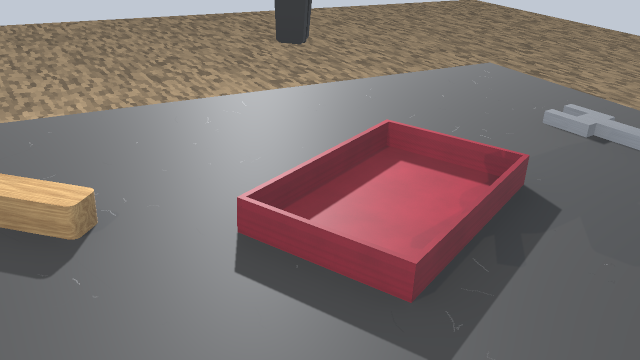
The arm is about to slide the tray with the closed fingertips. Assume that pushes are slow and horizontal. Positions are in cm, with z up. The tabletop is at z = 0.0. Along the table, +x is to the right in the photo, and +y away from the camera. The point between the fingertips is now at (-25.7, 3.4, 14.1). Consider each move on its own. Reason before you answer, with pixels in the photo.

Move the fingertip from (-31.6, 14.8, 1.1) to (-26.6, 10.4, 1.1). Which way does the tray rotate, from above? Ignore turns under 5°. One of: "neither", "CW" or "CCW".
Center of mass: (395, 197)
Path: (209, 190) to (277, 224)
Looking along the push, its line passes 9.3 cm right of the center of mass.
Pushing on the right turns it counterclockwise.
Answer: CCW

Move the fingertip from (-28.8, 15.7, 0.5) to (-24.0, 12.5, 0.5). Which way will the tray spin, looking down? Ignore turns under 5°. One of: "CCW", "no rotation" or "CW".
Center of mass: (395, 197)
Path: (251, 194) to (319, 219)
Looking along the push, its line passes 5.8 cm right of the center of mass.
Pushing on the right turns it counterclockwise.
Answer: CCW
